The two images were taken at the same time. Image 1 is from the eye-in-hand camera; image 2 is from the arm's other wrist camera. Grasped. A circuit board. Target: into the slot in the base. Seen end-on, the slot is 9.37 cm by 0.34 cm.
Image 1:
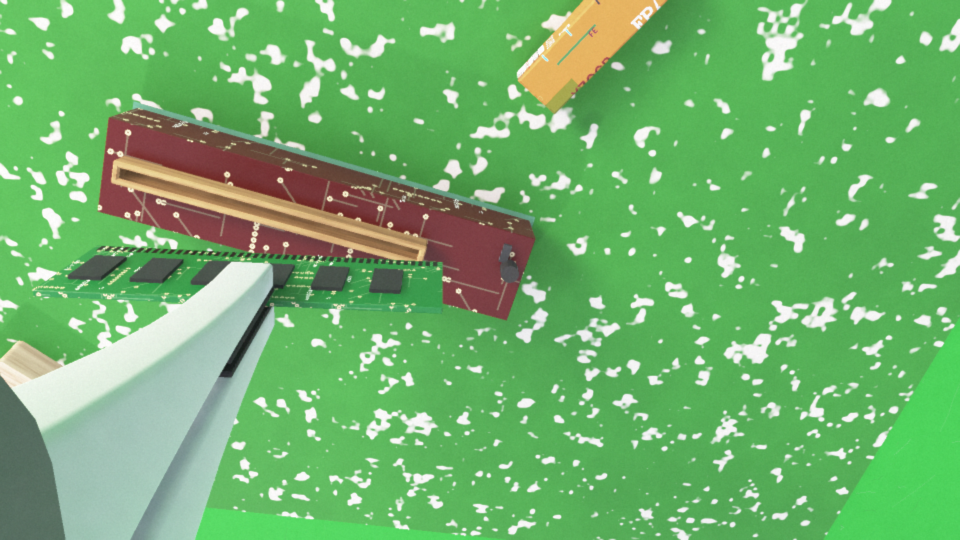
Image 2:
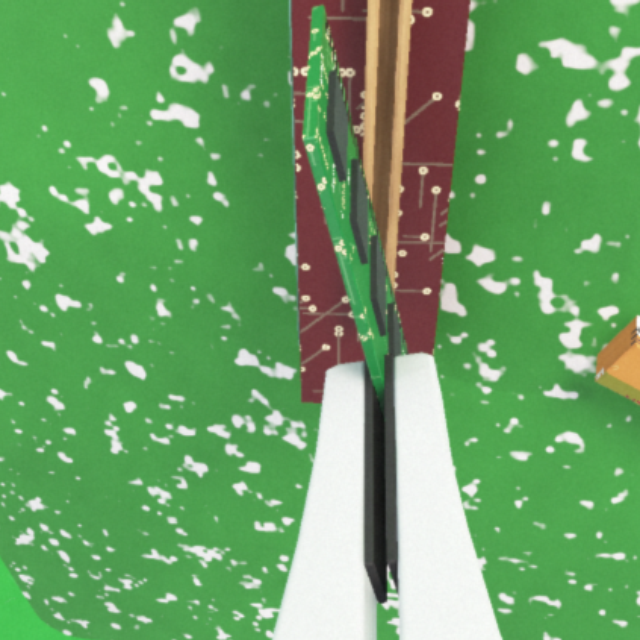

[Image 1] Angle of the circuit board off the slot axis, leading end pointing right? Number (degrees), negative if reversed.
-1
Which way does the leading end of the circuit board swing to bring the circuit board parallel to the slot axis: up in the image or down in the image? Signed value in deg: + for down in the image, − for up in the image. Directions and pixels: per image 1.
0
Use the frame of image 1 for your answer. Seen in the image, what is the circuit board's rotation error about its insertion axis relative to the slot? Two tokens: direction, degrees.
anticlockwise 13
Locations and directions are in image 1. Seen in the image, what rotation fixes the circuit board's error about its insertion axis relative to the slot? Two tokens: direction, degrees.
clockwise 13
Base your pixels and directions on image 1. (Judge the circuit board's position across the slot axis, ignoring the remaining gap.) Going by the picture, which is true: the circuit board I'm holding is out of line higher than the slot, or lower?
lower
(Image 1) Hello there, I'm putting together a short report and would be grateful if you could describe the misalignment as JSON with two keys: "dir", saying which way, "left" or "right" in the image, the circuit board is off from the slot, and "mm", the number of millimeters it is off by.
{"dir": "right", "mm": 7.4}
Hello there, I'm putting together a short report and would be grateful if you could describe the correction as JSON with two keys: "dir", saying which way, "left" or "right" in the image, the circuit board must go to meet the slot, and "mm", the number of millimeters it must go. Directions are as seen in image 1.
{"dir": "left", "mm": 7.4}
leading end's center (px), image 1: (273, 256)
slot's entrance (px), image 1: (272, 215)
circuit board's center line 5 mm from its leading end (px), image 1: (268, 262)
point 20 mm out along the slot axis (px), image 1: (255, 236)
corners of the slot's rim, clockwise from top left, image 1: (121, 168), (417, 250), (414, 260), (120, 179)
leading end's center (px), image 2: (381, 262)
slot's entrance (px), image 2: (384, 121)
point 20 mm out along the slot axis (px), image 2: (384, 186)
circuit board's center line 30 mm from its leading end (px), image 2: (383, 394)
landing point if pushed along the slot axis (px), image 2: (382, 158)
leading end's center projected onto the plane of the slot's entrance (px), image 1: (297, 222)
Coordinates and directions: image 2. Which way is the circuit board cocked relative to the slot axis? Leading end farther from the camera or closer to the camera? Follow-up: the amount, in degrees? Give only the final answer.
closer, 1 degree
